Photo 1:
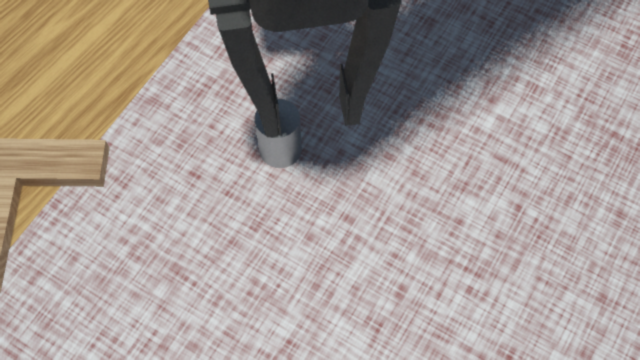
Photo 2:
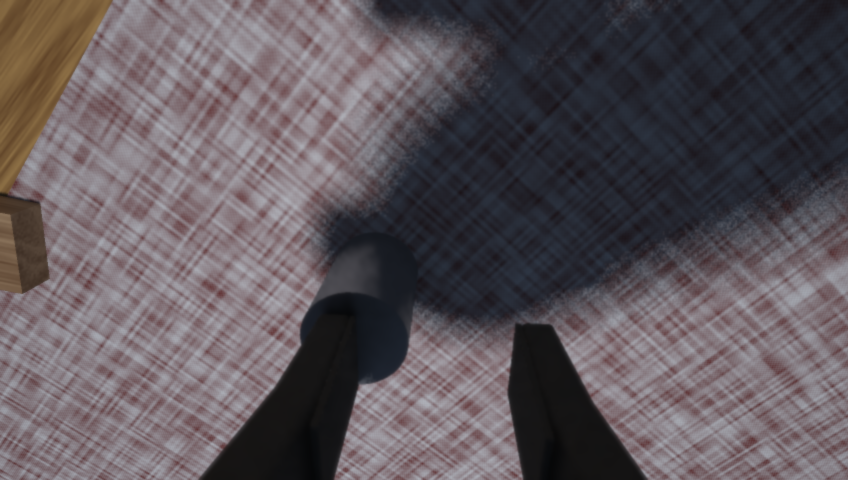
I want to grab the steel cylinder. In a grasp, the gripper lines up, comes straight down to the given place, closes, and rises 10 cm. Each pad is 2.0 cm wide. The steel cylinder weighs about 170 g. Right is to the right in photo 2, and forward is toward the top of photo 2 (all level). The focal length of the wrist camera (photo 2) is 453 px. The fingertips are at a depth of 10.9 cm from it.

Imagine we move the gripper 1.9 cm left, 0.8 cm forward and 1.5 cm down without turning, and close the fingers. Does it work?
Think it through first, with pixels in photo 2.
Open fingertips: (297, 292) and (434, 298)
Their height above the table: 2.5 cm
Way in: clear.
The fingers overlap it by 1.4 cm from their tips.
Width at the pads: 2.5 cm
Once gripped, the pads press on it head-on.
Weight: about 170 g
Center of mass: (366, 300), 0.5 cm horizontally from the middle of where it's gripped
The pads can hold that.
Answer: Yes

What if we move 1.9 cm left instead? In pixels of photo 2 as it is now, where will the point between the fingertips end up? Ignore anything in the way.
(355, 353)

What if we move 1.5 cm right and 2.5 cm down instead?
(487, 303)

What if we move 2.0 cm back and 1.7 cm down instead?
(434, 375)

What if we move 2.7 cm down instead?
(436, 299)

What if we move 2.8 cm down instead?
(436, 298)
